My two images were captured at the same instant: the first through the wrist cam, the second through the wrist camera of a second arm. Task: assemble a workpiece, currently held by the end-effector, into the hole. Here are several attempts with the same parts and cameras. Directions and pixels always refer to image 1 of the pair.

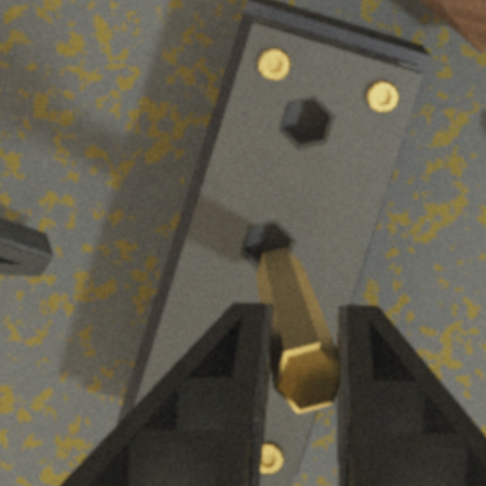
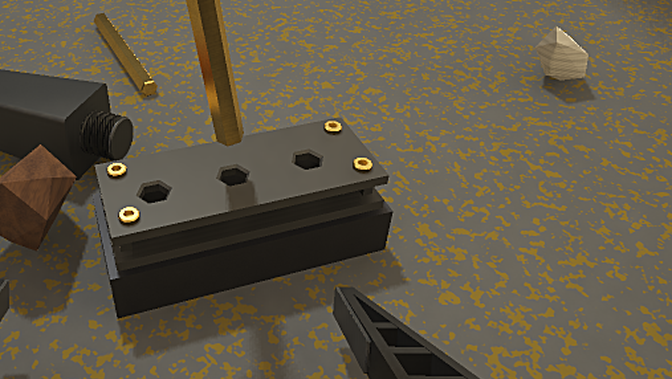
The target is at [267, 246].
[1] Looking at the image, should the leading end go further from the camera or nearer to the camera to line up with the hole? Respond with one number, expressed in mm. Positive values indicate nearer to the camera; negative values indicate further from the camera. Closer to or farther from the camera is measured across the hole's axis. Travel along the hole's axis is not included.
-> 0.5
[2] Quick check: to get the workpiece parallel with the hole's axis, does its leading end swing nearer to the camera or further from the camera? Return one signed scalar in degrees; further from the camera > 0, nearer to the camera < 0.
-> -8.5
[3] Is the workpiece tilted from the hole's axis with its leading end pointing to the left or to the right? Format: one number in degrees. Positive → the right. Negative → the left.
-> -2.7
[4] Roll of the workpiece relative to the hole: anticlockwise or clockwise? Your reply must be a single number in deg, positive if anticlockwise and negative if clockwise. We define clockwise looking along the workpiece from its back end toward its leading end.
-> -0.5
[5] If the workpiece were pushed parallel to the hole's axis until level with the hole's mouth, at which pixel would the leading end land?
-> [279, 250]
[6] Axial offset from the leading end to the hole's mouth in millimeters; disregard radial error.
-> 11.1 mm

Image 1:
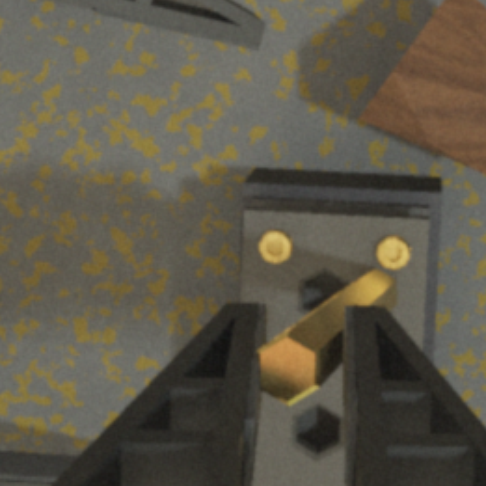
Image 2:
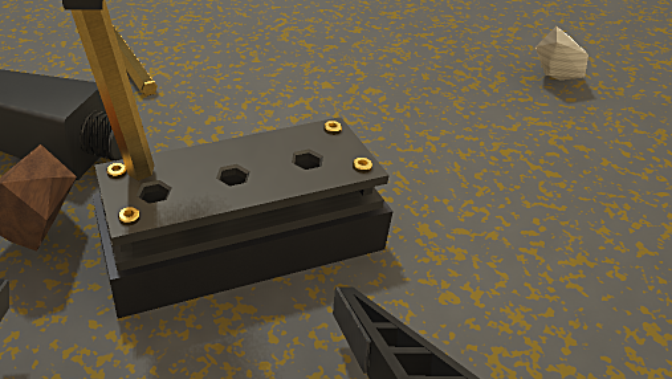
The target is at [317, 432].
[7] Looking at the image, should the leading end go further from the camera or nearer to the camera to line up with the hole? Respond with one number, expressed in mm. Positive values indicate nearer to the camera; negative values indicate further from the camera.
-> -25.0
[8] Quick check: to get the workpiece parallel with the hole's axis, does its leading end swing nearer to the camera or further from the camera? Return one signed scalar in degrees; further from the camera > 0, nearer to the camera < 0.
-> -7.6
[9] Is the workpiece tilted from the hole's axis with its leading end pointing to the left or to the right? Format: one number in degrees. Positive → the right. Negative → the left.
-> 6.6
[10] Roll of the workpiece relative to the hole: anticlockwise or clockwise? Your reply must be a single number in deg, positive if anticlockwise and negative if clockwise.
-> 4.6
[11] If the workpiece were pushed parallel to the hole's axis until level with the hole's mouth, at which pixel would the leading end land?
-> [377, 290]
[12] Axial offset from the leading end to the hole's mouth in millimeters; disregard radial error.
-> 0.7 mm

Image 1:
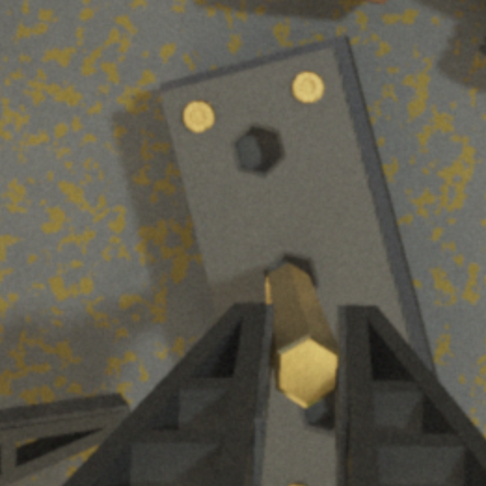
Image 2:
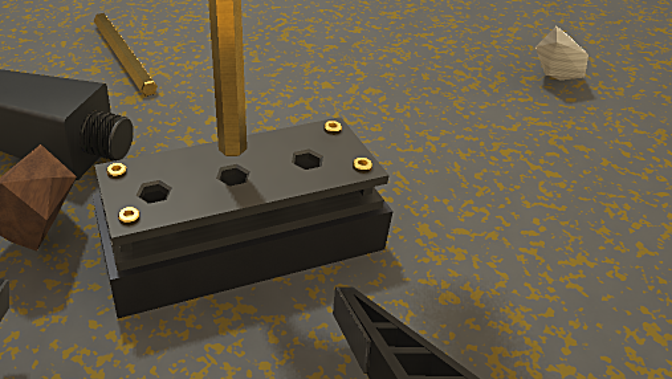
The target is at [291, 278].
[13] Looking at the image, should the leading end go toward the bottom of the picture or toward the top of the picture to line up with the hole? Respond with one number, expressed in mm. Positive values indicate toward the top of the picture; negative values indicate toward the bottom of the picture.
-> -0.1
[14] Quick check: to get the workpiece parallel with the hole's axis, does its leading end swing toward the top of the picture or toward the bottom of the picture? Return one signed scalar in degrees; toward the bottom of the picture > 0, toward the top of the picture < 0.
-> -2.1
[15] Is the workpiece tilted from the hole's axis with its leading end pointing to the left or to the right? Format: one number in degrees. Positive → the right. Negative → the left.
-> -7.1
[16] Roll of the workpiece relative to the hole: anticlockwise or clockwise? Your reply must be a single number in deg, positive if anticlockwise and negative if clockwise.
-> -17.5
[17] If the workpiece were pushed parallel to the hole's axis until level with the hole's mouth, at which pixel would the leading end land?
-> [291, 278]
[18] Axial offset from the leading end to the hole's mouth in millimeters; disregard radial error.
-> 8.4 mm

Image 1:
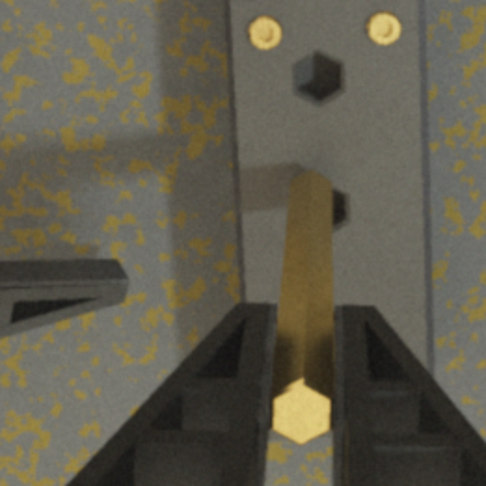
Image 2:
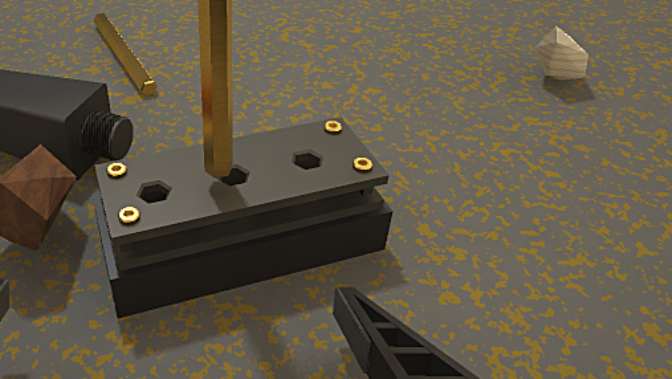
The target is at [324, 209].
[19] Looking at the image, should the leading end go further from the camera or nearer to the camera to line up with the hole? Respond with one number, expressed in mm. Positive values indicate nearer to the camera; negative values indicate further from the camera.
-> -4.6
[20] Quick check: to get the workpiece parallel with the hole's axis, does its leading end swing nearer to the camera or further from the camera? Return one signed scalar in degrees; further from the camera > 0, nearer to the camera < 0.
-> 0.0
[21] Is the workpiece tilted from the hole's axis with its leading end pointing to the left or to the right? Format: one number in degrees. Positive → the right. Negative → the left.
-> 0.0
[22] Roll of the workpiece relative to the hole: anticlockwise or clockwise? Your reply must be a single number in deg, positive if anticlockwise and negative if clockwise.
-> -4.6
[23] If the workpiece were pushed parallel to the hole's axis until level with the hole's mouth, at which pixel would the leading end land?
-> [311, 182]
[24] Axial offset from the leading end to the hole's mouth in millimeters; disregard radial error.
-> 4.3 mm

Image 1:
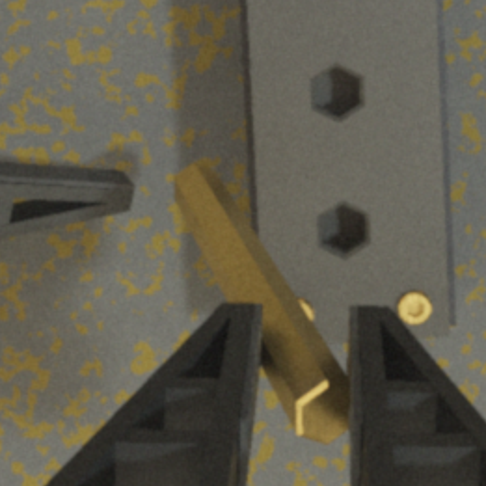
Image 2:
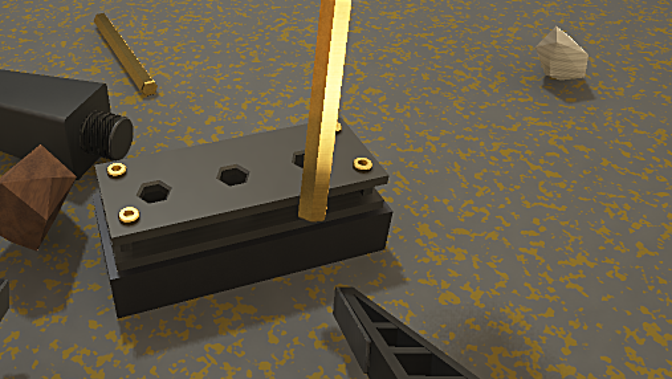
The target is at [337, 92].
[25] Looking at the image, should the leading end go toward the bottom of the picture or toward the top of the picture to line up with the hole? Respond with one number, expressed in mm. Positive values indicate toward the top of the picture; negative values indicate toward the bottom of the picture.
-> 14.3
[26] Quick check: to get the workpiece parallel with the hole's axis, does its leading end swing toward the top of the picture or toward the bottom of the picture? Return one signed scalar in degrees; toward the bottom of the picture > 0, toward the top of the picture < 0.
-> 8.6
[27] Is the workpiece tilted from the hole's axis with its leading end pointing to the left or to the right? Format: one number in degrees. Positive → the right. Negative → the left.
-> -16.9
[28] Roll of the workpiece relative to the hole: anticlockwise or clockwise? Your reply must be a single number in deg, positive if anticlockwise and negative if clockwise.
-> -1.0
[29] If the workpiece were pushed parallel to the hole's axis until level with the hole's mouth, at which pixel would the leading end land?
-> [195, 182]
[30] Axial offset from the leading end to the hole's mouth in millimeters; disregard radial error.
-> 1.2 mm
